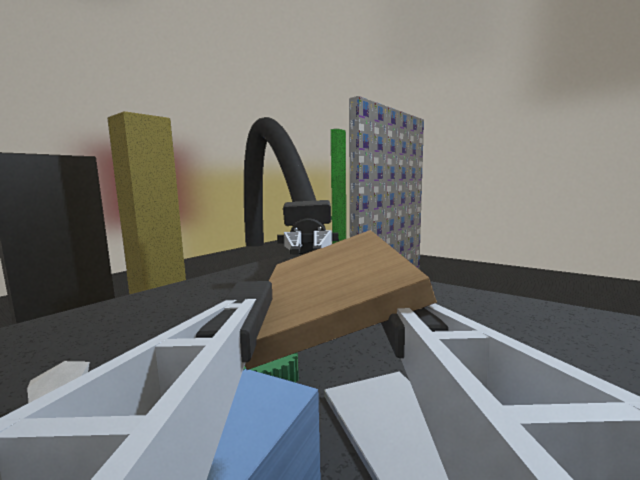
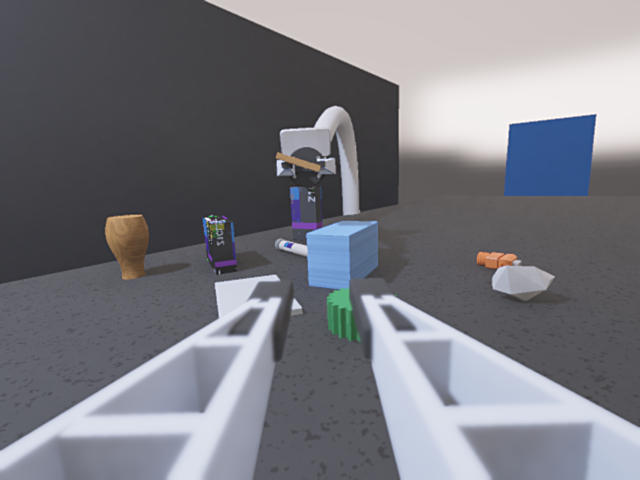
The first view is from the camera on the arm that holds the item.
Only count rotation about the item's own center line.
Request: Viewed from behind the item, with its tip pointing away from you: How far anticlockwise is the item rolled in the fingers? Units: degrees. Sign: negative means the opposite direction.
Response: +19
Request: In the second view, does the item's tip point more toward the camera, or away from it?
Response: Toward
